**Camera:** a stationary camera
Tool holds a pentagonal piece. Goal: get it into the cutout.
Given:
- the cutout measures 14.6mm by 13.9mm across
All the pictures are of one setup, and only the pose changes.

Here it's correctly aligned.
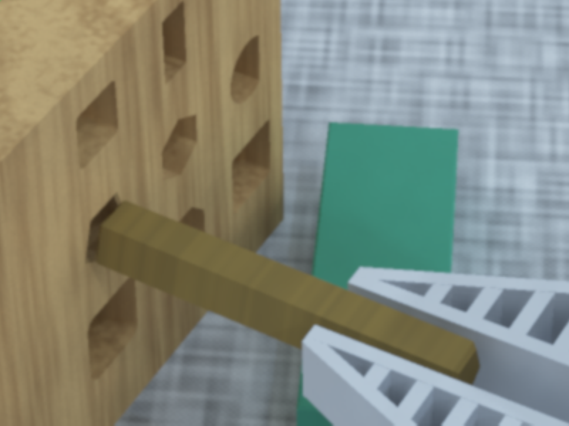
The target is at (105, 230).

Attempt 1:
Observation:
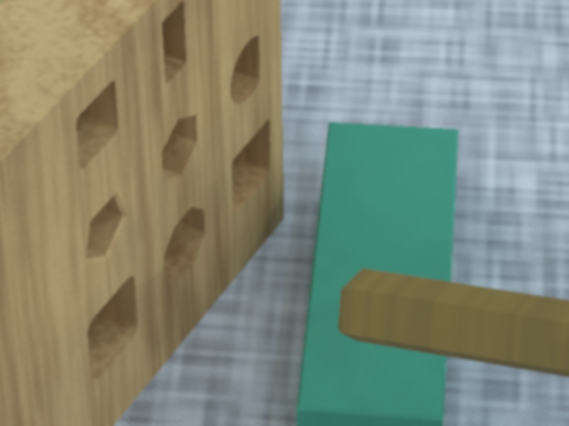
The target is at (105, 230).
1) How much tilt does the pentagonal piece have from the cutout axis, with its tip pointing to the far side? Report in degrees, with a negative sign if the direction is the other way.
5
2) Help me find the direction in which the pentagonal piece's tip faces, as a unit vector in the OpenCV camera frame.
[-0.85, -0.09, 0.52]

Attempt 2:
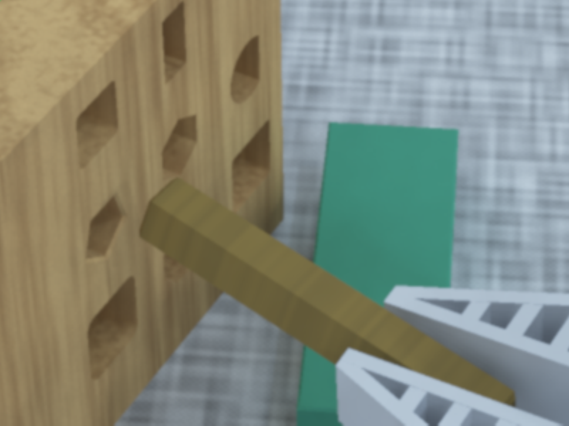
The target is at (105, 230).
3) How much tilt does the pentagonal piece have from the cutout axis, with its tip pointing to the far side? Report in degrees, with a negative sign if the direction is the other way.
-4
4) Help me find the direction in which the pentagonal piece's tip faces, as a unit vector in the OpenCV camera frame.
[-0.77, -0.48, 0.42]

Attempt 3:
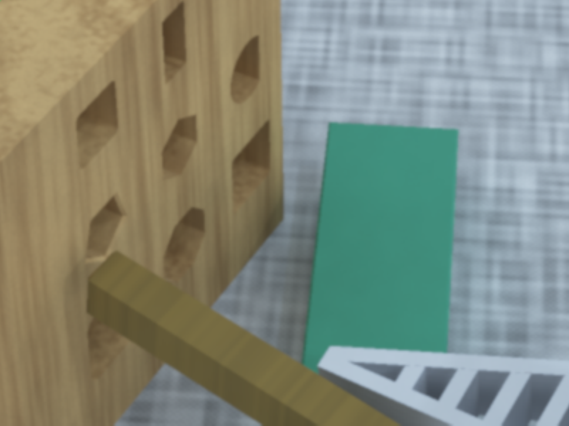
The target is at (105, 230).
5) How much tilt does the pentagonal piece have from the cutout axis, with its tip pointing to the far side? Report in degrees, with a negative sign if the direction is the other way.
6
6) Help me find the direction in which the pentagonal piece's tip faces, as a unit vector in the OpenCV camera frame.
[-0.72, -0.40, 0.56]

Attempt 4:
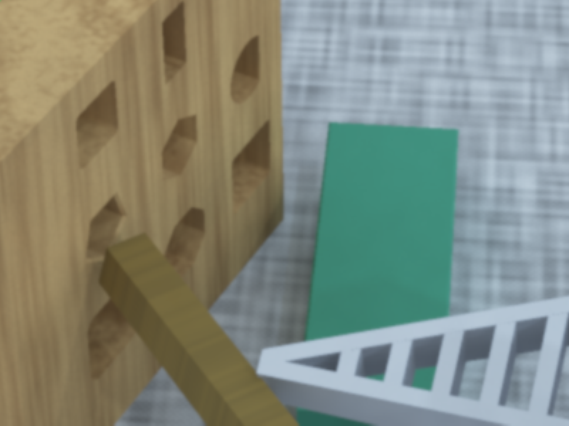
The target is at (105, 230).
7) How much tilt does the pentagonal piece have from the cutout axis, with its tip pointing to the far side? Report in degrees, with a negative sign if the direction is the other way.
23
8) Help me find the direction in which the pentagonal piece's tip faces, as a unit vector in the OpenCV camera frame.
[-0.43, -0.51, 0.75]

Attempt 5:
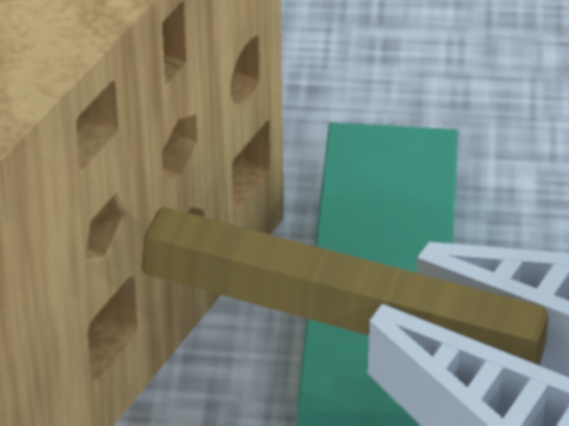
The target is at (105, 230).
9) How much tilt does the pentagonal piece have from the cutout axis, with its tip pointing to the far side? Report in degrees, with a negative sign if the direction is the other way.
-7
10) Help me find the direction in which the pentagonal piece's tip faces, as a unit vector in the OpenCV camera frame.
[-0.91, -0.22, 0.35]

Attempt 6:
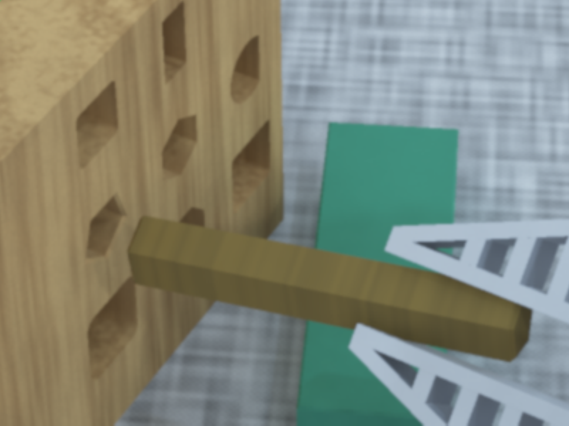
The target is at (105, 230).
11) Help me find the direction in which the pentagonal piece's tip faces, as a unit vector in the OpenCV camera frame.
[-0.88, -0.14, 0.45]
